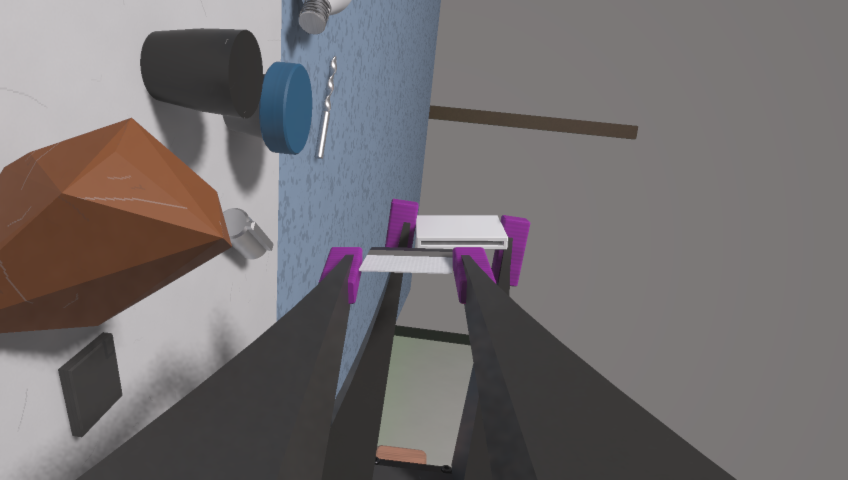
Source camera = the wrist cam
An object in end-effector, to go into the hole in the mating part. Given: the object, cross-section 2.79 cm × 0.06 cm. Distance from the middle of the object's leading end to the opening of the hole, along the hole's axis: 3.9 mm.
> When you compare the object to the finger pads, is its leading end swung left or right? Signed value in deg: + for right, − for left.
+5

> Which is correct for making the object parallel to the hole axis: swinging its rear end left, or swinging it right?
Right

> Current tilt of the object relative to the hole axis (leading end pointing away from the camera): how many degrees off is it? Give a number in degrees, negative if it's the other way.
+7

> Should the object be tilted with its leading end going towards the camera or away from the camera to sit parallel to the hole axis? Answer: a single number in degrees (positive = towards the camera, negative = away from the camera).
+7

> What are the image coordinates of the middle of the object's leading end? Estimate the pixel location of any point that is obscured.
[411, 248]

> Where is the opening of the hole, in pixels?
[462, 243]

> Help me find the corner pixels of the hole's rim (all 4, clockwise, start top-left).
[421, 241], [503, 241], [502, 245], [421, 245]

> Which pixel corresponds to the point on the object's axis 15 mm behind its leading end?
[408, 261]

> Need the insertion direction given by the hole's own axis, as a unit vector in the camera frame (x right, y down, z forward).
[-0.02, -0.36, 0.93]

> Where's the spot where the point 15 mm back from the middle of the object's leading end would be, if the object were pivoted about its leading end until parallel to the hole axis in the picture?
[412, 266]

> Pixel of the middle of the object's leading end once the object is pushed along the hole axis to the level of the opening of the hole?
[411, 244]

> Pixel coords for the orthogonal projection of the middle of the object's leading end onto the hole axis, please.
[463, 247]
